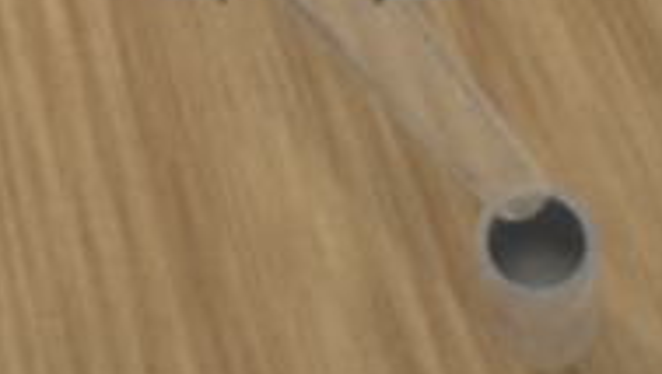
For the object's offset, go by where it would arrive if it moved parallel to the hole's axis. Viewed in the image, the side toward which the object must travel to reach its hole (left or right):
Right

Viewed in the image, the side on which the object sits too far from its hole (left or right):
Left

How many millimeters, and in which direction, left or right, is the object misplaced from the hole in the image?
2.4 mm, left

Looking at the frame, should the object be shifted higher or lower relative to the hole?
Lower

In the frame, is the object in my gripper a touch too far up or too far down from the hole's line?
up

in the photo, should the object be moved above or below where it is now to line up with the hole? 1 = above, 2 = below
2

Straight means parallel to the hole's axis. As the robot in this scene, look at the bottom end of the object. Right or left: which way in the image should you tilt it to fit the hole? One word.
left

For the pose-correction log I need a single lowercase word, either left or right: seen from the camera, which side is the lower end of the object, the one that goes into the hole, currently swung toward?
right
